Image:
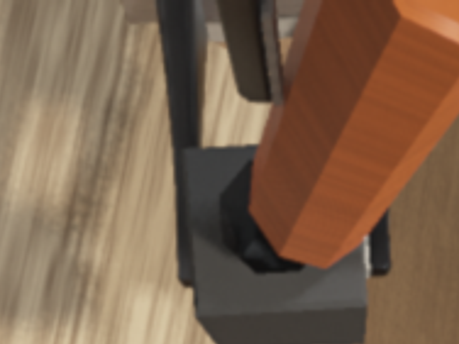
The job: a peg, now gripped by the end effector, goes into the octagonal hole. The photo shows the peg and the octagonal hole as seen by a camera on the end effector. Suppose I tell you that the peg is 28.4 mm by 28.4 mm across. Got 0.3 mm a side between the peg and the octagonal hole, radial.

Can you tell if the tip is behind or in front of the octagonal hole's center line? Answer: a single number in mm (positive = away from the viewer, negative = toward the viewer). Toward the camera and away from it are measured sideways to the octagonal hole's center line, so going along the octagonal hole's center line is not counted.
-6
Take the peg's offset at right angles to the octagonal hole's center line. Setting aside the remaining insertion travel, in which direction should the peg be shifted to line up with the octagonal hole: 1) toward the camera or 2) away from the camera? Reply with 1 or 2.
2
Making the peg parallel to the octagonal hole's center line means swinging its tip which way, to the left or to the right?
Right
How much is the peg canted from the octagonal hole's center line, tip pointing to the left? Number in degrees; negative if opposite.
+20
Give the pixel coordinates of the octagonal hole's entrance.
(274, 216)
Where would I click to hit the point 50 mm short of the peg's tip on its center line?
(389, 46)
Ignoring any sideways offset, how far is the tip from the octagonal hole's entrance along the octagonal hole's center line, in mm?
12 mm
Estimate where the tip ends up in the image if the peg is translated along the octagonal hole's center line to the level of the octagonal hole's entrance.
(310, 231)
